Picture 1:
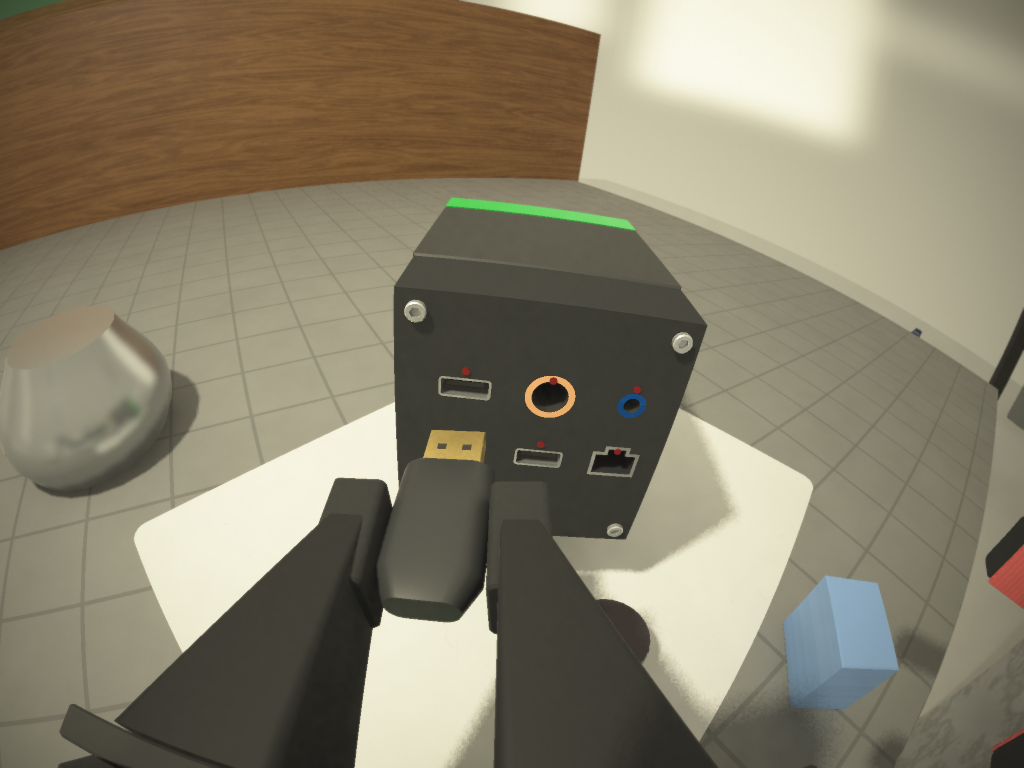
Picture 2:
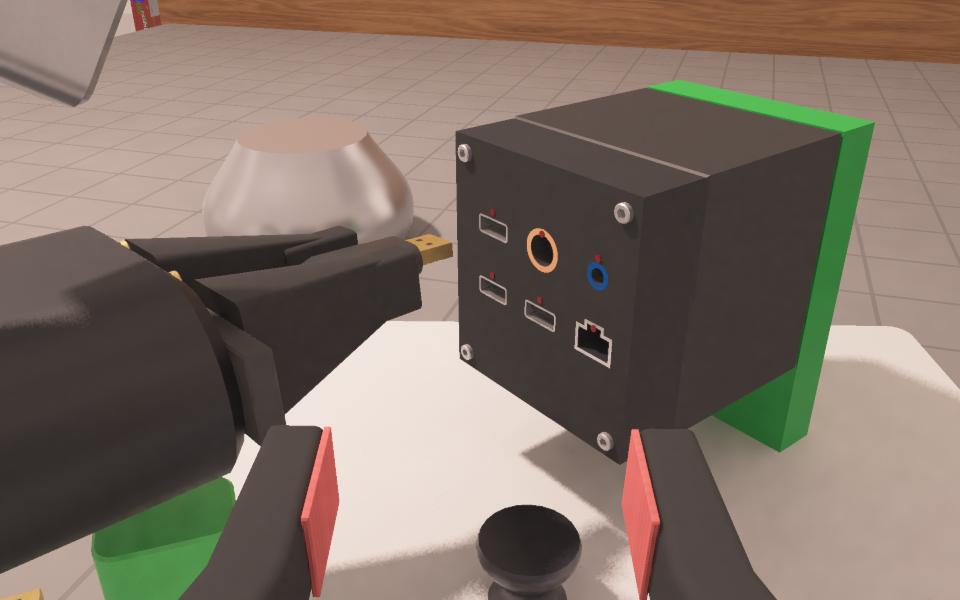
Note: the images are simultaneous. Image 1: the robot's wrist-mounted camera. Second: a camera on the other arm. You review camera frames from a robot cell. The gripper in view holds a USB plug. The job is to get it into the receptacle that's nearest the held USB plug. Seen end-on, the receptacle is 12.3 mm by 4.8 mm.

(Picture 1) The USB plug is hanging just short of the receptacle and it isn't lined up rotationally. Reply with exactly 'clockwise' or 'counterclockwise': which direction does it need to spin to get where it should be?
clockwise
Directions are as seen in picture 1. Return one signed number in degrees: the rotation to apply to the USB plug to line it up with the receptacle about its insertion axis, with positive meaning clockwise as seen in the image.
7
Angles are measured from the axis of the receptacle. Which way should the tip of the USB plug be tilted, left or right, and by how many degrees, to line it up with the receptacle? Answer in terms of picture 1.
Left, 2 degrees
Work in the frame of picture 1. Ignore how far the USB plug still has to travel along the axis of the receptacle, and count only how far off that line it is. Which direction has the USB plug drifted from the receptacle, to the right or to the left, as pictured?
It has drifted to the right.
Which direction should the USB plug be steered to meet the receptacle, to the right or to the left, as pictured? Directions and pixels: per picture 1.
It should be steered to the left.
